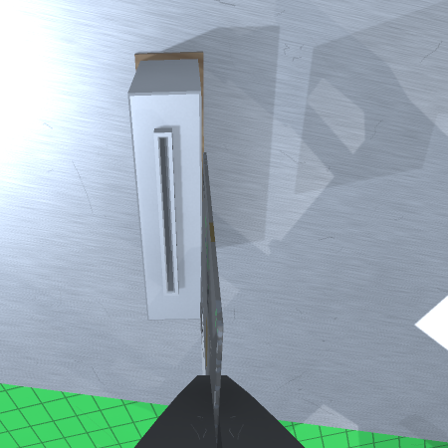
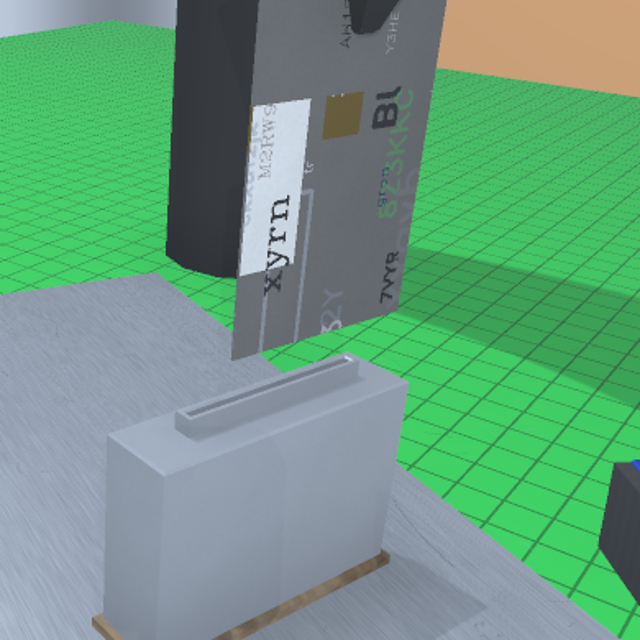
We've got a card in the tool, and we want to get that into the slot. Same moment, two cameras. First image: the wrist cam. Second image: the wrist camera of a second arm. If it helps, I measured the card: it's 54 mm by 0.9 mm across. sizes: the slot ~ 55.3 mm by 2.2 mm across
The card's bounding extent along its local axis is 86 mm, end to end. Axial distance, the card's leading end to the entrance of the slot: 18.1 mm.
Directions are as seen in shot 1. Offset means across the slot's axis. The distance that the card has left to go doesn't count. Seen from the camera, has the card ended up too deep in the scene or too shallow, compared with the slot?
Too shallow

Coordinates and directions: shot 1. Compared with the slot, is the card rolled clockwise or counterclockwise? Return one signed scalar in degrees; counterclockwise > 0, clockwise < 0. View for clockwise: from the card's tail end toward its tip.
-2

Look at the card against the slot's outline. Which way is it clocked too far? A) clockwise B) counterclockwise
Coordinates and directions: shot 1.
A

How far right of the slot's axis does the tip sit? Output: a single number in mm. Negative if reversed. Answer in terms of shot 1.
11.7

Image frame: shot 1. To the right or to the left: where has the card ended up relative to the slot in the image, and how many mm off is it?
To the right, 11.7 mm
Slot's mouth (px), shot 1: x=167, y=222
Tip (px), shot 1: x=202, y=240
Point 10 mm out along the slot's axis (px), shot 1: x=166, y=235
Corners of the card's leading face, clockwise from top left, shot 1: x=203, y=156, x=206, y=156, x=202, y=309, x=200, y=309
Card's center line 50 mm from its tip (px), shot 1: x=208, y=333
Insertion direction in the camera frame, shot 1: [0.00, -0.62, 0.78]
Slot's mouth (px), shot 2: x=272, y=384
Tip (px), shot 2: x=318, y=334
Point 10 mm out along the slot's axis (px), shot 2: x=275, y=348
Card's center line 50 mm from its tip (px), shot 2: x=343, y=125
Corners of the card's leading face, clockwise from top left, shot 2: x=235, y=358, x=390, y=311, x=393, y=312, x=237, y=360
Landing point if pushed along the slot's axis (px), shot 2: x=310, y=400
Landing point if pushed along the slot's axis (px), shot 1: x=201, y=216
